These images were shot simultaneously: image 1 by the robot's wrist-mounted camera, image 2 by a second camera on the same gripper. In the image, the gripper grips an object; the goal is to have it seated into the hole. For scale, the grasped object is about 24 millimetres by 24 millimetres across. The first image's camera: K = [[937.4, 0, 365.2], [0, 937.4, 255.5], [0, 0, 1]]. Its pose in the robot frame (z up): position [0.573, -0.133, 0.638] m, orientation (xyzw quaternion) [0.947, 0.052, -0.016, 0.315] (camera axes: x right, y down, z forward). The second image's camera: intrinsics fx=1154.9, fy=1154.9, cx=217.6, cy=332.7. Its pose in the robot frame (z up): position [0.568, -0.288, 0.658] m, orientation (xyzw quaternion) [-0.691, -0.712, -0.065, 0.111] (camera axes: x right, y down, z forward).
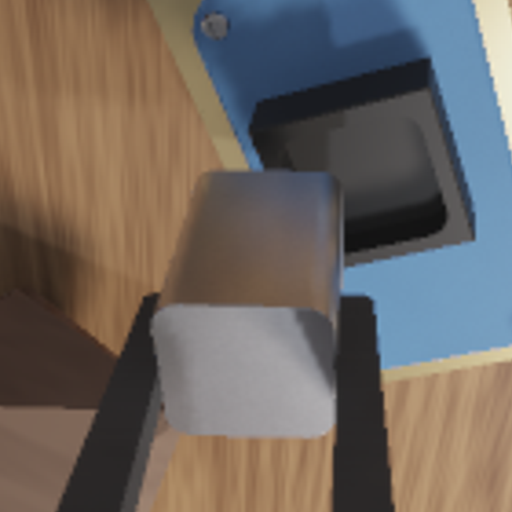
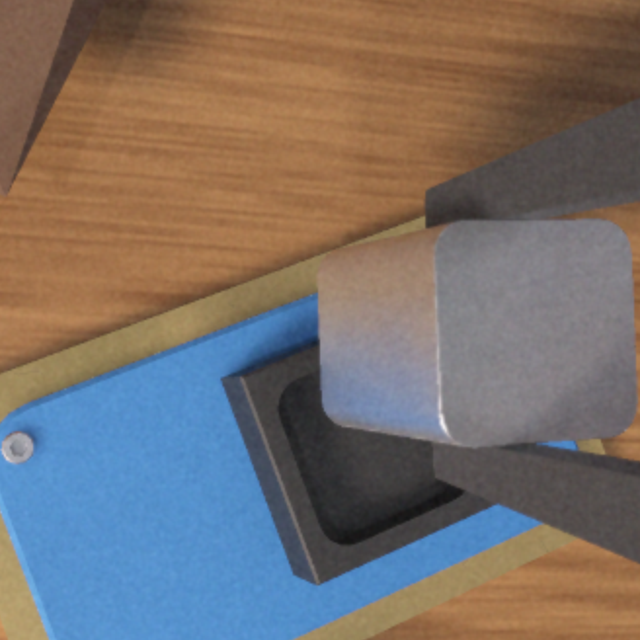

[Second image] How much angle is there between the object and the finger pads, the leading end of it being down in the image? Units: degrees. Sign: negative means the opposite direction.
1
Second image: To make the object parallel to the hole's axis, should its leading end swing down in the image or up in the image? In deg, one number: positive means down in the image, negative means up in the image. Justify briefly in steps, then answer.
Leading end at (401, 335)
30 mm back along its center line: (516, 331)
If it were straight, that would be at (510, 319)
The difference has a component of 12.3 px down in the image
At about 8.98 px/mm, that's 12.3 / 8.98 = 1.4 mm
Its rear end leans asin(1.4 / 30) = 3° that way, so its leading end points up in the image
Answer: 3
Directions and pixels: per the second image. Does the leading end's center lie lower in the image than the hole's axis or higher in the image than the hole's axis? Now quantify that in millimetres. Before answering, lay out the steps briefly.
Leading end at (401, 335), hole at (377, 440)
Gap along the axis ≈ 13.3 mm
Pushed straight in, it lands at (365, 340)
Its miss has a component of 100.0 px up in the image
Scale that way ≈ 6.8 px/mm
Offset = 100.0 / 6.8 = 14.7 mm
Answer: Higher, 14.7 mm
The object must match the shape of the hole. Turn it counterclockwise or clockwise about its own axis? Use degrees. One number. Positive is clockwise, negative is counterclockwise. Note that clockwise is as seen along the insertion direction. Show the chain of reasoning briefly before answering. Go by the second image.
Across its leading end, its midline runs from (398, 247) to (405, 423)
Matched to the hole, that would run from (373, 252) to (430, 417)
So it's rolled about 18° clockwise
Answer: -18
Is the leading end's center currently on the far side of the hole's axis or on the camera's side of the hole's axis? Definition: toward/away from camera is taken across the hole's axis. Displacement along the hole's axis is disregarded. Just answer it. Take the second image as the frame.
Camera's side
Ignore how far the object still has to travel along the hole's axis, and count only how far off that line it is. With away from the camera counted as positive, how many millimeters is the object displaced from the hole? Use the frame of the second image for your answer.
-1.2 mm
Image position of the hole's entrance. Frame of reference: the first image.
(365, 189)
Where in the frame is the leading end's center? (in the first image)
(271, 232)
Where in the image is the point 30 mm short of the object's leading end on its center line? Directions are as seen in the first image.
(250, 352)
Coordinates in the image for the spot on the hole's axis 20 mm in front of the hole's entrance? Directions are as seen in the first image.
(357, 256)
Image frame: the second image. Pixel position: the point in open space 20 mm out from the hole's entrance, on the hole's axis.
(435, 444)
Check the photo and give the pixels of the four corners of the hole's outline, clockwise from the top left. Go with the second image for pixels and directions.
(269, 390), (422, 328), (480, 488), (330, 555)
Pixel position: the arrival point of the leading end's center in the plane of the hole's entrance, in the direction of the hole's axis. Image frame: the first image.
(282, 189)
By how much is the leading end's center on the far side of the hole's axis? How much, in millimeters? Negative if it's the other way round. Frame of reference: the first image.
3.4
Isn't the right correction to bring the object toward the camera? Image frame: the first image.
Yes
